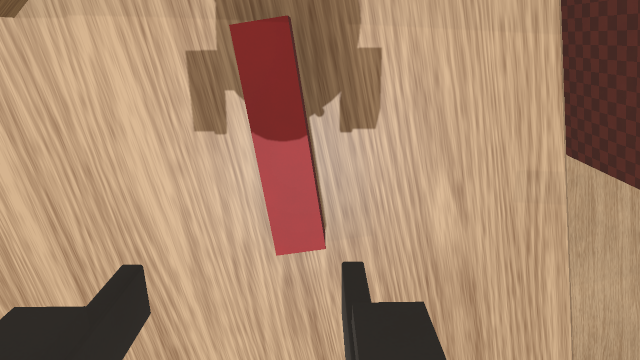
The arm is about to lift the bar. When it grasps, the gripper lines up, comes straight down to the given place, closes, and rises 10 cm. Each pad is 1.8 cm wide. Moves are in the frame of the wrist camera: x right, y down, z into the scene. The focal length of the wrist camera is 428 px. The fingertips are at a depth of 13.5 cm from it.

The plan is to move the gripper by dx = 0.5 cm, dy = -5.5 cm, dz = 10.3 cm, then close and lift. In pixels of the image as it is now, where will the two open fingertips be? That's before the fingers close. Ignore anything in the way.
(231, 142) and (340, 140)

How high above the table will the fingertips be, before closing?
1.1 cm

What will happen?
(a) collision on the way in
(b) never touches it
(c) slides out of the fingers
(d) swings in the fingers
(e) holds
e

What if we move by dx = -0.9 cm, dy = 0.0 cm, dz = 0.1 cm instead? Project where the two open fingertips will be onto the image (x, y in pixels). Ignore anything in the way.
(119, 288) and (311, 285)

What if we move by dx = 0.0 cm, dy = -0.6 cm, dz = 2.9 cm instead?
(178, 253) and (337, 250)
